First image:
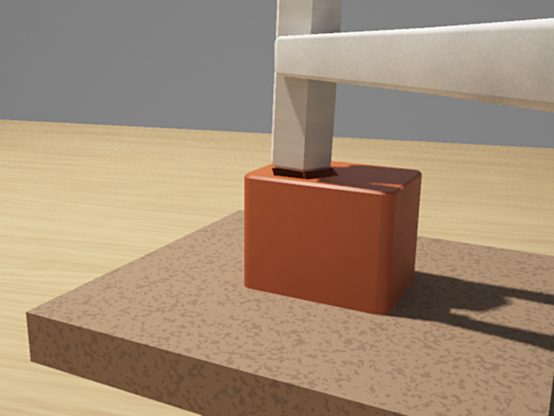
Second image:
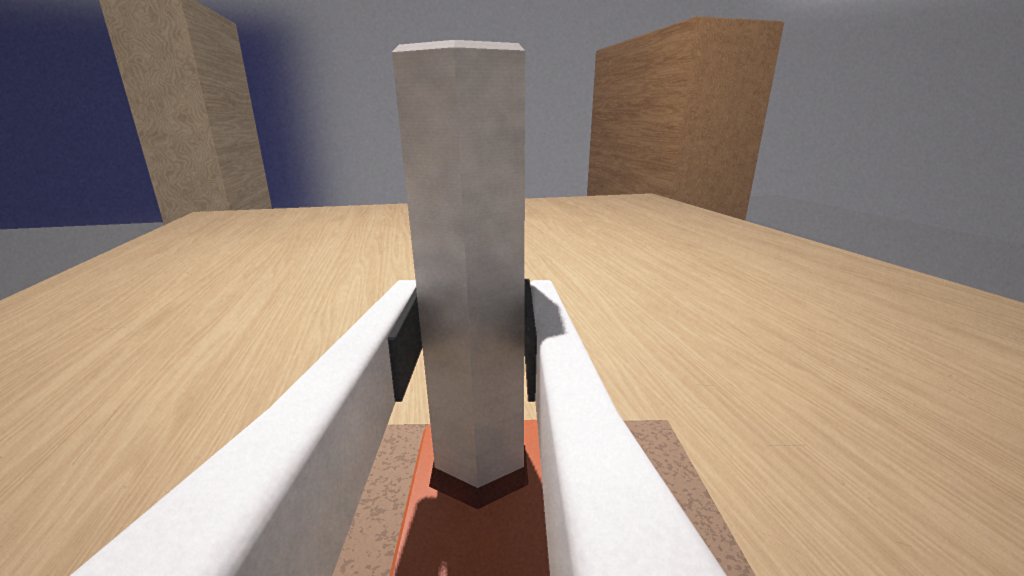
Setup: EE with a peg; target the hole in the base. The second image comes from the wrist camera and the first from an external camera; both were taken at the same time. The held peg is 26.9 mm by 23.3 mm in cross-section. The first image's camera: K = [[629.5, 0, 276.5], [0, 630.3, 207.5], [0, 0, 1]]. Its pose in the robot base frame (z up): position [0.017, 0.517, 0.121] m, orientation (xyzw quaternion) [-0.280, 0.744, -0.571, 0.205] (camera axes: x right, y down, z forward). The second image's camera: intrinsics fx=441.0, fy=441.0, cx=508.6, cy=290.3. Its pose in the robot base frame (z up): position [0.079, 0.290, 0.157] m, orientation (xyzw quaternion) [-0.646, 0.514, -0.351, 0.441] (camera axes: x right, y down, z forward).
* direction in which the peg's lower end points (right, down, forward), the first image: [-0.04, 0.96, 0.29]
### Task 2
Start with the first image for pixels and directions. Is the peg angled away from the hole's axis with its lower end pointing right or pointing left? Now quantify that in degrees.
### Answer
left, 1.7 degrees
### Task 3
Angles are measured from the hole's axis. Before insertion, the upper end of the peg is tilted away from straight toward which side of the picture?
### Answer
Right
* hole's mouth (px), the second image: (479, 464)
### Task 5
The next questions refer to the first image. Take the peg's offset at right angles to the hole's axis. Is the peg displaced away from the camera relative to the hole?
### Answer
Yes
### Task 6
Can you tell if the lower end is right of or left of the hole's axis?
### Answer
left
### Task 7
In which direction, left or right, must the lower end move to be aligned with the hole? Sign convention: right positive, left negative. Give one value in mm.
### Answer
2
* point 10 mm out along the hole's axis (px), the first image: (304, 147)
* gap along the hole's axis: 3 mm
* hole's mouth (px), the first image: (304, 171)
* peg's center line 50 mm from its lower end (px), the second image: (473, 285)
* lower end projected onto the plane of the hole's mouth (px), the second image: (481, 459)
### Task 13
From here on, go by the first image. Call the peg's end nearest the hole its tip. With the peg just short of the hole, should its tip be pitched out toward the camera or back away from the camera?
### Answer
Out toward the camera
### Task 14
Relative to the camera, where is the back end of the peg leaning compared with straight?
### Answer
Toward the camera
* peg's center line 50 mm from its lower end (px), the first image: (307, 37)
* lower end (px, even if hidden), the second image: (481, 451)
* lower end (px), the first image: (300, 164)
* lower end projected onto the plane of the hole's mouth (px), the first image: (300, 171)
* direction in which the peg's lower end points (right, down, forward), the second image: [0.01, 0.92, 0.40]
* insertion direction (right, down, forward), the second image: [0.00, 0.93, 0.36]
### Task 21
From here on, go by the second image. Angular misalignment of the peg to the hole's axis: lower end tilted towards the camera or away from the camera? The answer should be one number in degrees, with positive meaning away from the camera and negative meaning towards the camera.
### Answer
2.2
